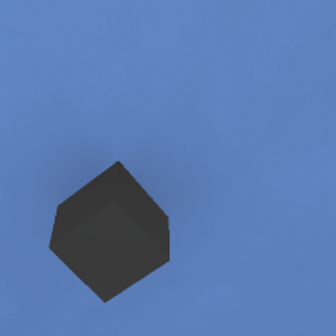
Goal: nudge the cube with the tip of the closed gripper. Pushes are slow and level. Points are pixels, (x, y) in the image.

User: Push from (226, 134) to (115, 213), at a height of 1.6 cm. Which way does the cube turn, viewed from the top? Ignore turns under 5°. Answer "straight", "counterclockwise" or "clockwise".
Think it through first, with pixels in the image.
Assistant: In the image, it goes mostly left.
The center of mass is at (111, 232).
The push's line passes above the center of mass.
Pushing left, above the center of mass, turns it counterclockwise.
Answer: counterclockwise
